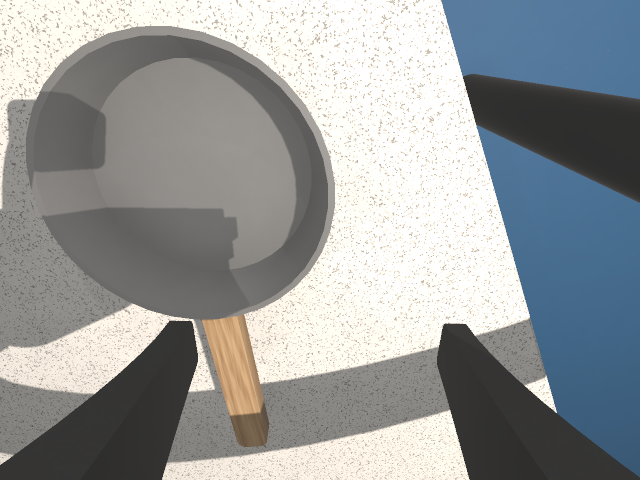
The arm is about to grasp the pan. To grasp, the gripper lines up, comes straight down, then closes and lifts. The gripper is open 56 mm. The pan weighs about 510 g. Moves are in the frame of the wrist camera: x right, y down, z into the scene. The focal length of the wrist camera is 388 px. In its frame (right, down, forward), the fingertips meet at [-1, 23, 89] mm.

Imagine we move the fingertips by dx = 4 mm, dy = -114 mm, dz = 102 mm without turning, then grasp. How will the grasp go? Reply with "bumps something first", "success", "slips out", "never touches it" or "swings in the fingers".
bumps something first
